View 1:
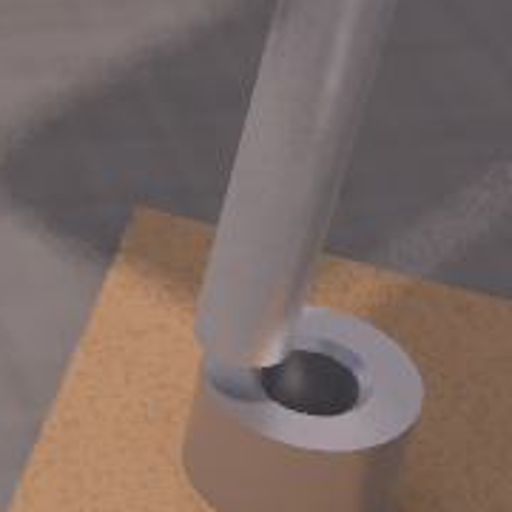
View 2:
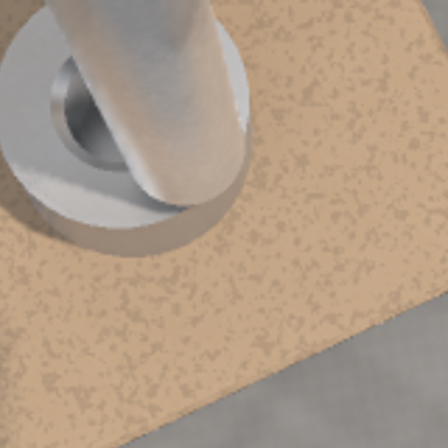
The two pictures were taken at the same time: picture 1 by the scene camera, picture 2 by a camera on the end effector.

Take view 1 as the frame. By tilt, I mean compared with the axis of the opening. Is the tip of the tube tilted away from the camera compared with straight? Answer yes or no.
no

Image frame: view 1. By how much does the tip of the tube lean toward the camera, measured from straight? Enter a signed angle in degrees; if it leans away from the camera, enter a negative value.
2°

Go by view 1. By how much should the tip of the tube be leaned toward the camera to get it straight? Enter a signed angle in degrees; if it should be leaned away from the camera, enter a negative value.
-2°

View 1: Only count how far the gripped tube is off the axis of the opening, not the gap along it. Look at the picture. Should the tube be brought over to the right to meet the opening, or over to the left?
right

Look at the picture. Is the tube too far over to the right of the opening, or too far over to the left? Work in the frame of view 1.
left

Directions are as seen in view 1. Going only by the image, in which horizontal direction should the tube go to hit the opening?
Rightward

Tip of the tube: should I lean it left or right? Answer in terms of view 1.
Right.

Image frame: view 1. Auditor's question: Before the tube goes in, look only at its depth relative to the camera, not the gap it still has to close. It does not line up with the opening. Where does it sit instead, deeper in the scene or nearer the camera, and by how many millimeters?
Nearer the camera, 3.2 mm

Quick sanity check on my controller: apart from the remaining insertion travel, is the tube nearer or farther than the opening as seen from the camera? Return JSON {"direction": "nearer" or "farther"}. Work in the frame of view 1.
{"direction": "nearer"}
